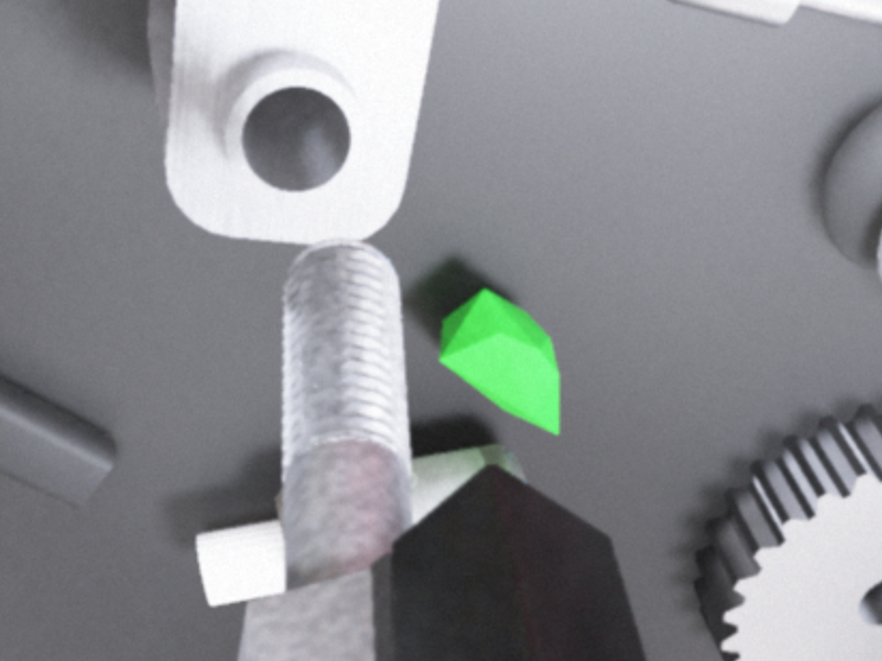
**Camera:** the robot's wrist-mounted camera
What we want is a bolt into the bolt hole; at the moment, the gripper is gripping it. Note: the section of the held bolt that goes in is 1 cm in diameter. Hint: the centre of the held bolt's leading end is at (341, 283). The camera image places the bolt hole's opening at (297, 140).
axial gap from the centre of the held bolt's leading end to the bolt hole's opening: 0.0272 m

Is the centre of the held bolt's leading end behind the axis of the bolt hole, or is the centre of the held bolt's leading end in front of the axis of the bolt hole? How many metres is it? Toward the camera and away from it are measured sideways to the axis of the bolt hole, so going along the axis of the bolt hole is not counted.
behind, 0.0005 m

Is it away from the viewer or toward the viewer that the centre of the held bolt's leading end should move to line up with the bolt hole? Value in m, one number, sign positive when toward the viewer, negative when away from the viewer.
0.0005
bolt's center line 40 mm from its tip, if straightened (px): (425, 577)
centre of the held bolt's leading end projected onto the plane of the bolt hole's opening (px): (302, 144)

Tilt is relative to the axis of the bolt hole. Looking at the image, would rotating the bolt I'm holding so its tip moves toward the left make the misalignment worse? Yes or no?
No

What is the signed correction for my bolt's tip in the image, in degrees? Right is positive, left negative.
-9°

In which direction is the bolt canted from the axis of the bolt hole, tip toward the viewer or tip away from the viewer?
toward

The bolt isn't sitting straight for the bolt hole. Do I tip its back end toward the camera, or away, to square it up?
Toward
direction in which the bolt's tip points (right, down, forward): [-0.07, -0.79, 0.61]
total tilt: 10°
